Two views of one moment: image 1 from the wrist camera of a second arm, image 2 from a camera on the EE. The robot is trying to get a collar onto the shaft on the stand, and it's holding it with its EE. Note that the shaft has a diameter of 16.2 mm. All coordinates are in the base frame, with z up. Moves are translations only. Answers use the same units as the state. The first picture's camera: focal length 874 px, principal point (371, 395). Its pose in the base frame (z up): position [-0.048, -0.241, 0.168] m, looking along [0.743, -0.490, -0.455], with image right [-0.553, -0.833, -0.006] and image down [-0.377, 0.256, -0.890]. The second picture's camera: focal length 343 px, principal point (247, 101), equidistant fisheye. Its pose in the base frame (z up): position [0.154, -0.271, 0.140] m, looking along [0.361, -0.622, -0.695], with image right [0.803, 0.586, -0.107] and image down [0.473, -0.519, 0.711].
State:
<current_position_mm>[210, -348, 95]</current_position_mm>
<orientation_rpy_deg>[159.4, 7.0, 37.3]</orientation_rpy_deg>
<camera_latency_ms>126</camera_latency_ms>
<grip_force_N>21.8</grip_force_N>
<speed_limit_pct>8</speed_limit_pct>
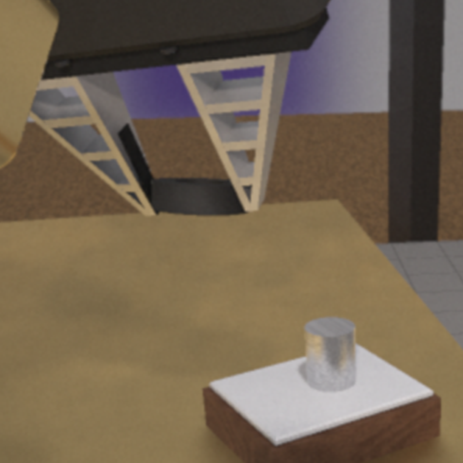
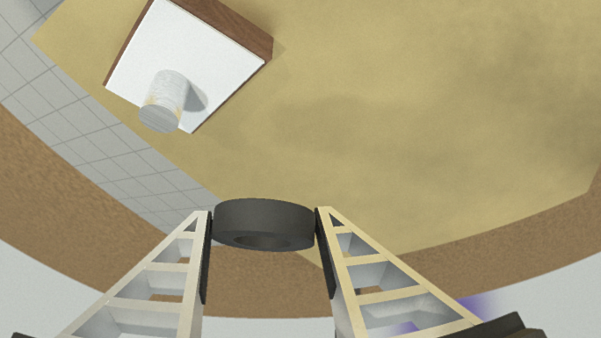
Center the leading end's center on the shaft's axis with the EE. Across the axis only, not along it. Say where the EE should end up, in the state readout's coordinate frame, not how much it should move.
[176, -374, 95]
